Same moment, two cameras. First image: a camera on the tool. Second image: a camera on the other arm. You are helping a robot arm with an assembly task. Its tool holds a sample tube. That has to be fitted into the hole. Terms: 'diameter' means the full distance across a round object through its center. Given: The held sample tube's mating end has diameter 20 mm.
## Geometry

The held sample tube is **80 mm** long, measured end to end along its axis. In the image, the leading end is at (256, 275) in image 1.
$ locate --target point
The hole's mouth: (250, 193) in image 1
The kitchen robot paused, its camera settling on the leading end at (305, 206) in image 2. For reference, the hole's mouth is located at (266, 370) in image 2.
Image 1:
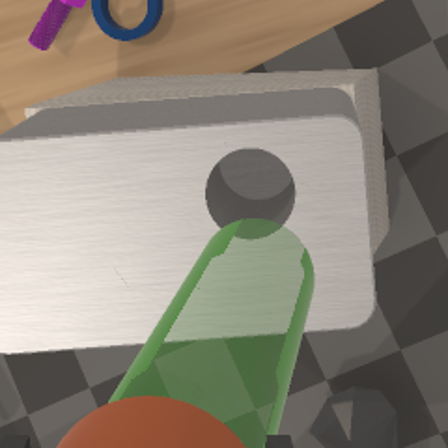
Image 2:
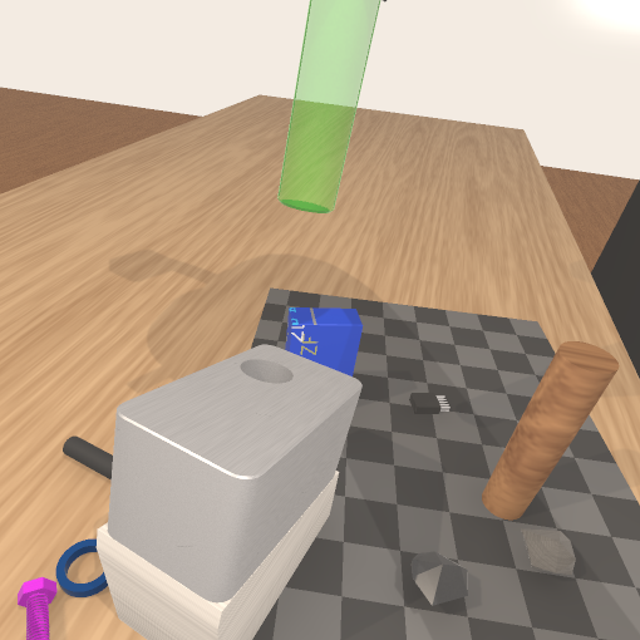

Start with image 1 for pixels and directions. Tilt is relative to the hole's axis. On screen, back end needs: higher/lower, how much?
Higher, 2°
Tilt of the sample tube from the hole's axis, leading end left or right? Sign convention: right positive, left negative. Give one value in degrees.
6
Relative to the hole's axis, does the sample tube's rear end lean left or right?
left
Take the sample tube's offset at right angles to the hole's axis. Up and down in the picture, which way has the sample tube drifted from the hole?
Up
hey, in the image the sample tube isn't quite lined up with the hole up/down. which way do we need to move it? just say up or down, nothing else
down
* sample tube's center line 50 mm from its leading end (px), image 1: (190, 429)
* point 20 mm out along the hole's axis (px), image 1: (244, 217)
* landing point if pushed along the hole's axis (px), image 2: (270, 366)
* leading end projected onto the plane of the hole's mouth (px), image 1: (270, 186)
